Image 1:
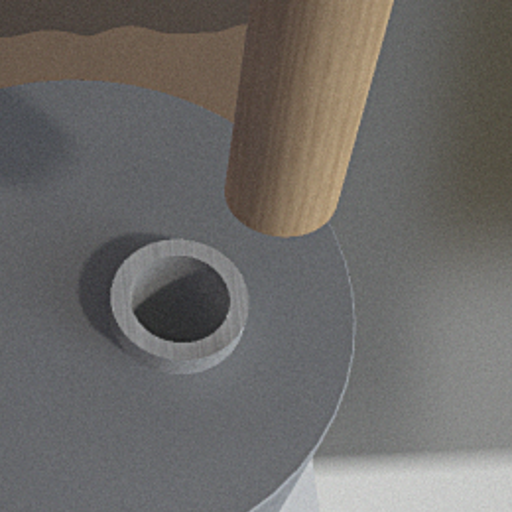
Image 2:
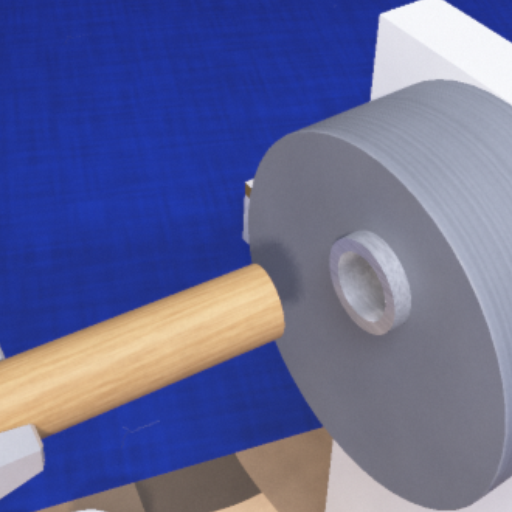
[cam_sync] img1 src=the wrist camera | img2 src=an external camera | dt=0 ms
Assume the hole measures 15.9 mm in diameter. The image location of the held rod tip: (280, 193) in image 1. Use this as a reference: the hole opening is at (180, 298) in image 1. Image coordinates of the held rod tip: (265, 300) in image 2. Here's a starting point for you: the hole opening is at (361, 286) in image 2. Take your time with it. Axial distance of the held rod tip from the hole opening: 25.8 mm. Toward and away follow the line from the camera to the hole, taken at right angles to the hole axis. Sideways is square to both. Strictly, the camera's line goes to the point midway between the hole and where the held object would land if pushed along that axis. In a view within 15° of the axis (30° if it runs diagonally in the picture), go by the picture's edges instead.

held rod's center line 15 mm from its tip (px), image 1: (300, 101)
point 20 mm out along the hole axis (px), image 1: (196, 220)
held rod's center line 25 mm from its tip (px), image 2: (146, 349)
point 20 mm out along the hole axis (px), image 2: (285, 326)
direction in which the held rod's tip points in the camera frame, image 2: [0.84, -0.24, 0.48]
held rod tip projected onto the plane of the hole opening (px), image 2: (366, 250)
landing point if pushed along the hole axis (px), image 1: (246, 298)
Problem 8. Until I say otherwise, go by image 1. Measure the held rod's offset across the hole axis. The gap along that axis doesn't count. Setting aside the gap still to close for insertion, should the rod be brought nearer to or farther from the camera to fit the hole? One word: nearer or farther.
nearer
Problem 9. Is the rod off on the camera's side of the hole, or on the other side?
the other side
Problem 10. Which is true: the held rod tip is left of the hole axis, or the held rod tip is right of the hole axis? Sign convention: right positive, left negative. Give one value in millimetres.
10.2
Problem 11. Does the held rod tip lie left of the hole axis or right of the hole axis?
right
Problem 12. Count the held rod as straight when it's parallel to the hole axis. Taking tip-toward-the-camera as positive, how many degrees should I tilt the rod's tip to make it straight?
-6 degrees
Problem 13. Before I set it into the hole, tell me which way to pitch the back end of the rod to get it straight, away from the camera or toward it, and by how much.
Toward the camera by 6°
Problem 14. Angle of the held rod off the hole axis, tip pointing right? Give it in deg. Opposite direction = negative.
4
